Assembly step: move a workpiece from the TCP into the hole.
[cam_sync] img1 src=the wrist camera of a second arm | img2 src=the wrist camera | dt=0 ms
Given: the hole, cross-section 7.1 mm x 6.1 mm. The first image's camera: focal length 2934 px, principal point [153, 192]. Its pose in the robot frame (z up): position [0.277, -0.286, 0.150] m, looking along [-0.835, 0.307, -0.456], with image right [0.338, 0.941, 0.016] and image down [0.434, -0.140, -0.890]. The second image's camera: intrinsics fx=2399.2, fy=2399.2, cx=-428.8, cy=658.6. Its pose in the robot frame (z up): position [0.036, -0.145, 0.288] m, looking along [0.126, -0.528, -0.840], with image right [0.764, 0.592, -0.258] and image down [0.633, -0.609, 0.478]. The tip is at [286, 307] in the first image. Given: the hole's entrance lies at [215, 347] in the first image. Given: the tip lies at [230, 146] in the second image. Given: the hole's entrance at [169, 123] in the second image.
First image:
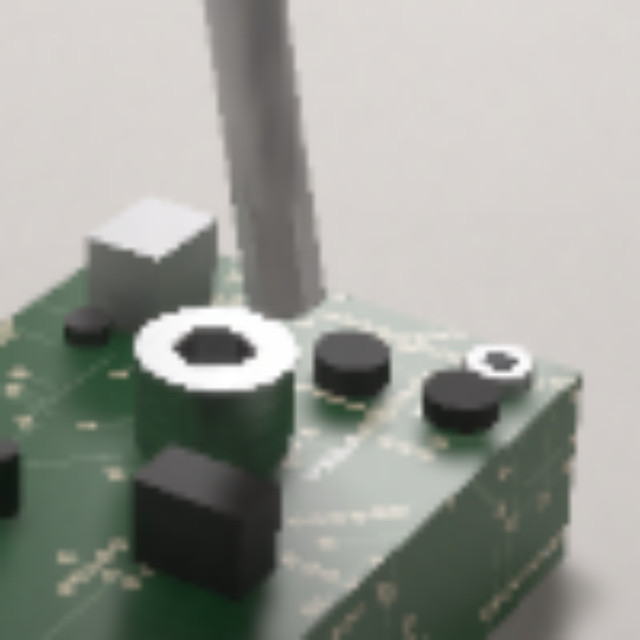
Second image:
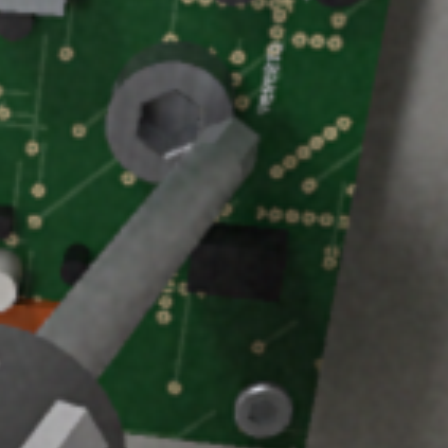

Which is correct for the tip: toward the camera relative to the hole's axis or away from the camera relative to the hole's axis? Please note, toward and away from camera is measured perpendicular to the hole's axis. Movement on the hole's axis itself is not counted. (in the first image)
Toward

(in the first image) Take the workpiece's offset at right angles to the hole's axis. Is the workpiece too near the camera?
Yes
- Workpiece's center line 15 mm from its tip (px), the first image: [263, 134]

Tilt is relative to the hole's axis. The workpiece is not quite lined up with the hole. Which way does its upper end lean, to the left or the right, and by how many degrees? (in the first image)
To the left, 9.3°

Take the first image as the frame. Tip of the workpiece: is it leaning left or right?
Right.
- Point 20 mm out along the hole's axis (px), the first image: [222, 129]

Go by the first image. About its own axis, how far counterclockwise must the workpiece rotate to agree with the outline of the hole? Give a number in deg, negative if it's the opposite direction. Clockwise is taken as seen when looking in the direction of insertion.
0.3
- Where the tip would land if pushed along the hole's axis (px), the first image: [284, 371]
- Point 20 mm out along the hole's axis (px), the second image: [159, 181]
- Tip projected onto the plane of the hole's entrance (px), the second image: [232, 129]
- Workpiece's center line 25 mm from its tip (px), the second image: [174, 218]

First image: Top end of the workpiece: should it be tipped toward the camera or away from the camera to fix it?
toward

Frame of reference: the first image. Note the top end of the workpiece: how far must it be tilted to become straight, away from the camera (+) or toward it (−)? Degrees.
-5.4°
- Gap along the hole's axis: 6.0 mm
